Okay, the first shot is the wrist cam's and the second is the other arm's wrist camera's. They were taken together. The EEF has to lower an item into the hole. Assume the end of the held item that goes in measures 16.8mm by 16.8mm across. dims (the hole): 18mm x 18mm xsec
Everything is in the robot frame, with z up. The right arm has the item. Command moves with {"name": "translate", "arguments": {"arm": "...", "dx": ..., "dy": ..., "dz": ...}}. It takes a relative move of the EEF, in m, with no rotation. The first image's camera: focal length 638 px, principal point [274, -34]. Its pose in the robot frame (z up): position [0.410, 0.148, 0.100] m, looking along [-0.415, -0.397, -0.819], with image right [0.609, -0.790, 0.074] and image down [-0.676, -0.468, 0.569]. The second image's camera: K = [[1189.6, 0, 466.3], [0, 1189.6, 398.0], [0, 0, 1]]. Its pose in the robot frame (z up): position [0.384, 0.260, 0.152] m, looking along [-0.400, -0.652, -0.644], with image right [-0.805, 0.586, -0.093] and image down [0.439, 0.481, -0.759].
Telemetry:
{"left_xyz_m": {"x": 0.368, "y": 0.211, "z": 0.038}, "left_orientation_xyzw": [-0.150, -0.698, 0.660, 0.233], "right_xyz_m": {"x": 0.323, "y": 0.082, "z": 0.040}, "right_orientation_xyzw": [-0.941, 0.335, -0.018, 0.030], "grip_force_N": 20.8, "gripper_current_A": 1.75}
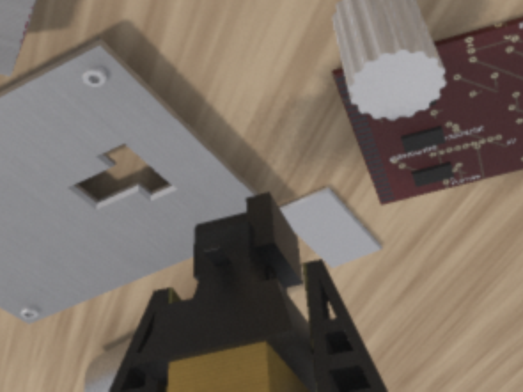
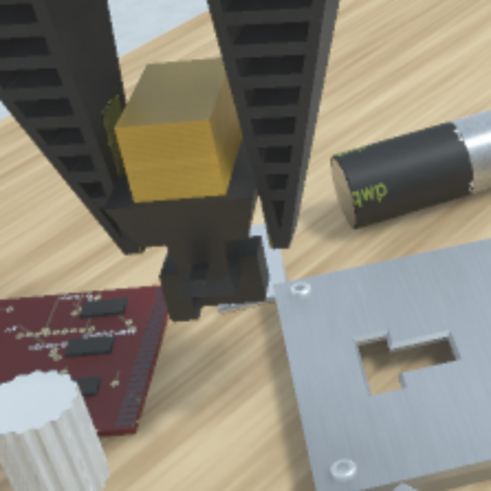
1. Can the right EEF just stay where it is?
{"name": "translate", "arguments": {"arm": "right", "dx": 0.000, "dy": 0.000, "dz": 0.000}}
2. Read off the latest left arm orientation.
[-0.150, -0.698, 0.660, 0.233]
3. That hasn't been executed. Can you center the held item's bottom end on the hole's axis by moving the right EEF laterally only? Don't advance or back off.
{"name": "translate", "arguments": {"arm": "right", "dx": -0.029, "dy": 0.014, "dz": 0.000}}
